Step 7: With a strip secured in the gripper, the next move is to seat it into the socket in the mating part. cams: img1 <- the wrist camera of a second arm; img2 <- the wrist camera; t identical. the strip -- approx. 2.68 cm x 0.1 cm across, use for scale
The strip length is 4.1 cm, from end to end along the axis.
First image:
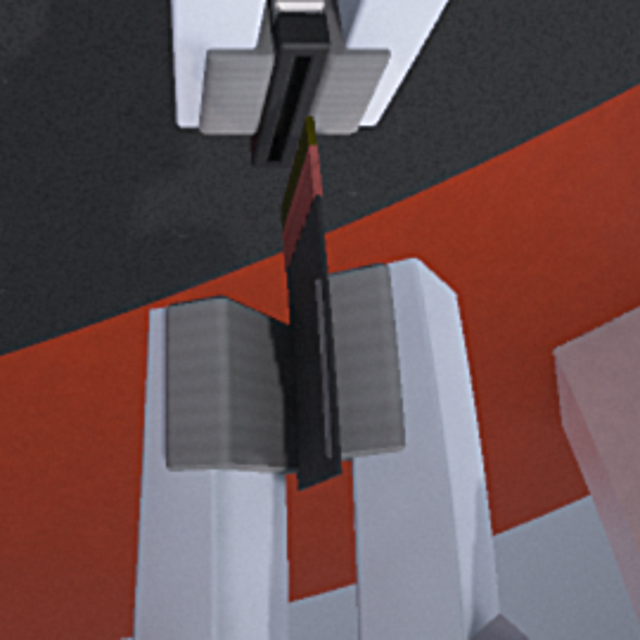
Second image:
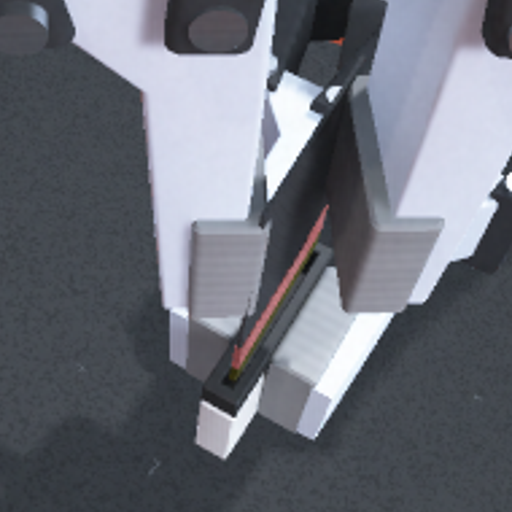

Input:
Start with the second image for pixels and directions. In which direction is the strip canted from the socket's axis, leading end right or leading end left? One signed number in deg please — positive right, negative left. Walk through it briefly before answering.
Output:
Leading end at (275, 308)
30 mm back along its center line: (305, 185)
If it were straight, that would be at (305, 185)
The difference has a component of 0.0 px left
At about 8.38 px/mm, that's 0.0 / 8.38 = 0.0 mm
Its tail end leans asin(0.0 / 30) = 0° that way
=> 0
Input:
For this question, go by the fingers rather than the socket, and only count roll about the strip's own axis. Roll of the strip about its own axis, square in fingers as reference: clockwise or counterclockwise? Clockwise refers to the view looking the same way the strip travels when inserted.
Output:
Clockwise
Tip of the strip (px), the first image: (295, 167)
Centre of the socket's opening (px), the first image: (287, 116)
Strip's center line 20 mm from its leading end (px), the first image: (307, 314)
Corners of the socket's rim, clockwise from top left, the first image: (295, 56), (312, 56), (280, 163), (266, 163)
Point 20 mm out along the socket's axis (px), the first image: (299, 259)
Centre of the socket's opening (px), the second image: (272, 314)
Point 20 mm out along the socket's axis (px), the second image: (289, 243)
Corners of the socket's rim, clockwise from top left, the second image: (308, 247), (318, 252), (232, 388), (220, 381)
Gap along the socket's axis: 6.4 mm
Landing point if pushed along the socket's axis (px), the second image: (270, 328)
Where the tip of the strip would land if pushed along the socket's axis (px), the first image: (291, 124)
